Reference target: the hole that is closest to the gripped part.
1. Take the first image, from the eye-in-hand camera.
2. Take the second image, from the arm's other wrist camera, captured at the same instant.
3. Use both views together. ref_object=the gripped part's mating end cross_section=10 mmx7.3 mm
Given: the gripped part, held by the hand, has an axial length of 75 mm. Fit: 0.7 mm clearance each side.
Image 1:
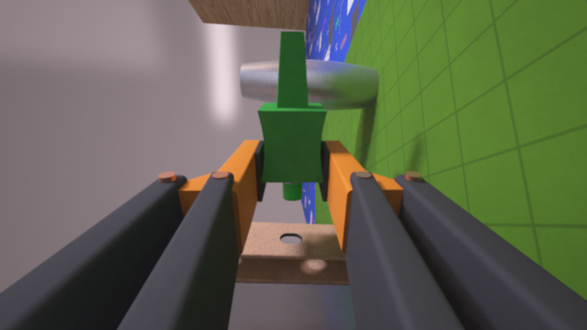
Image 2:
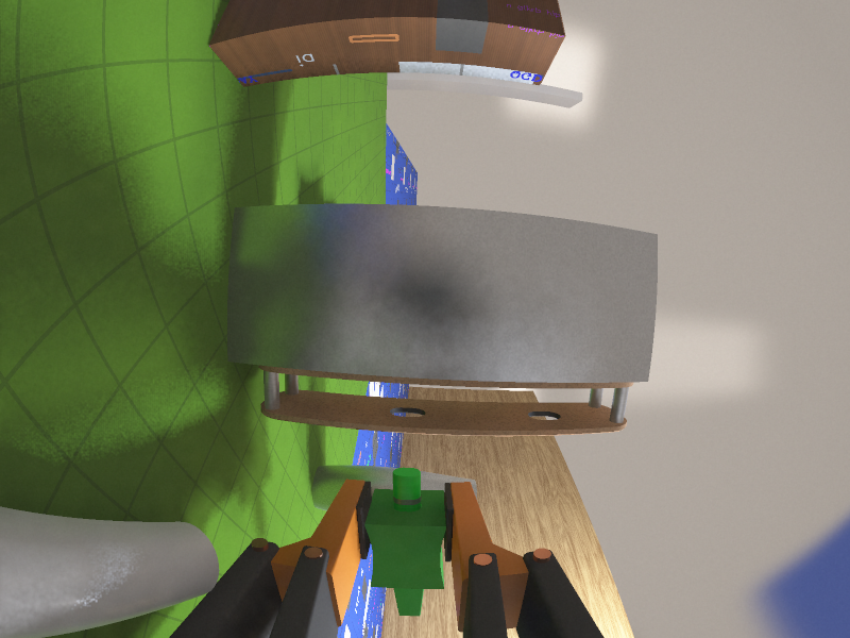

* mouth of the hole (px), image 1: (291, 238)
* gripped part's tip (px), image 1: (292, 197)
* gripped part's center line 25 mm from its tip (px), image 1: (292, 151)
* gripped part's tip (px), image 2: (406, 471)
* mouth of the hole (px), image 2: (407, 417)
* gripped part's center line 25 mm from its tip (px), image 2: (407, 527)
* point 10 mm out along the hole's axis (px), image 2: (406, 445)
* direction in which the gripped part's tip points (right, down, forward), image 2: [0.00, -1.00, -0.02]
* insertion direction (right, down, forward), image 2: [0.05, -1.00, -0.06]
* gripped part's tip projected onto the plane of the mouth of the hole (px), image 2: (409, 413)
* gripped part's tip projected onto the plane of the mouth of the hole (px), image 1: (290, 233)

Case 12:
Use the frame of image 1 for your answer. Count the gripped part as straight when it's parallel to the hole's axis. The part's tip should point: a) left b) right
a

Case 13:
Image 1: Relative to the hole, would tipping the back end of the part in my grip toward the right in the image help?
Yes

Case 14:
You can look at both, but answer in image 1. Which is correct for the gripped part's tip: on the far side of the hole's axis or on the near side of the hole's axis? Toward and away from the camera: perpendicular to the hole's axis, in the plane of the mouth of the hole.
far side

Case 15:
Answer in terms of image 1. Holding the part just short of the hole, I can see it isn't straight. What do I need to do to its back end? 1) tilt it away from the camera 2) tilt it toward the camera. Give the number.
1

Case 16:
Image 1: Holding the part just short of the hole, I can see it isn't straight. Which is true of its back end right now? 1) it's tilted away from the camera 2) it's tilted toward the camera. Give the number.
2

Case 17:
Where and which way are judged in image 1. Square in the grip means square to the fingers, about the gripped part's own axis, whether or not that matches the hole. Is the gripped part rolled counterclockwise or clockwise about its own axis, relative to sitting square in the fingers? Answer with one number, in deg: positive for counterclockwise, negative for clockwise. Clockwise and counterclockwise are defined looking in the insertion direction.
0.0

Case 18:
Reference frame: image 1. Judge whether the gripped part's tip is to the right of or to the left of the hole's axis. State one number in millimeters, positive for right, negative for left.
0
